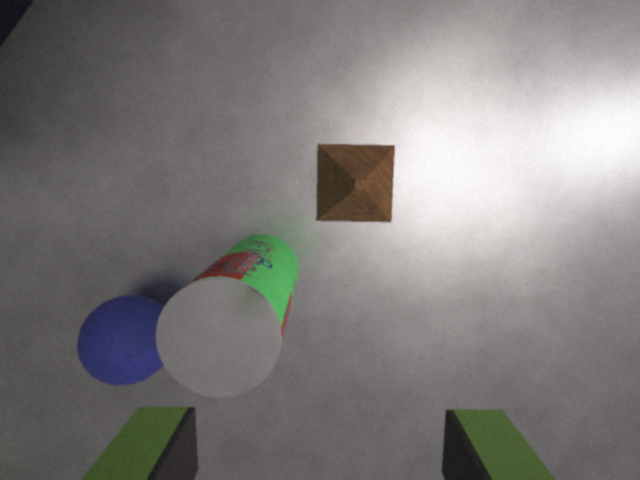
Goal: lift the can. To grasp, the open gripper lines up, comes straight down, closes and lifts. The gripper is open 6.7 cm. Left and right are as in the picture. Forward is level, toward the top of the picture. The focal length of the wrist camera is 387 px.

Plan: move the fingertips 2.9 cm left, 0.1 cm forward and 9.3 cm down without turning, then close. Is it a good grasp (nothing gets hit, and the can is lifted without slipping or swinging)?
No

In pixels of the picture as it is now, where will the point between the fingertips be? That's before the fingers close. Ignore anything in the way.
[263, 314]

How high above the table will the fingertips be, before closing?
10.1 cm
